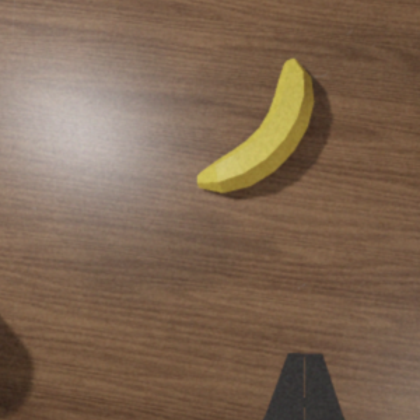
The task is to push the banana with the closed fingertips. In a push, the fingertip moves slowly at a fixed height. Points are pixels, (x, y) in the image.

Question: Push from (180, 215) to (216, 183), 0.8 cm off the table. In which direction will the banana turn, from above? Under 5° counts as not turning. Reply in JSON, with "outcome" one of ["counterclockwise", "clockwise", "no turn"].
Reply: {"outcome": "no turn"}
